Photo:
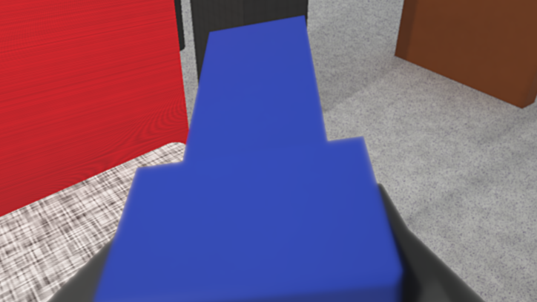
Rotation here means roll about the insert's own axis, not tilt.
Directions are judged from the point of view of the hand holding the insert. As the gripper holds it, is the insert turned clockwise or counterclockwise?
counterclockwise
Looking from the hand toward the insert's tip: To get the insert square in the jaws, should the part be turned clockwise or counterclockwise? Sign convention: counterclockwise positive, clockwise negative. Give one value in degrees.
-10
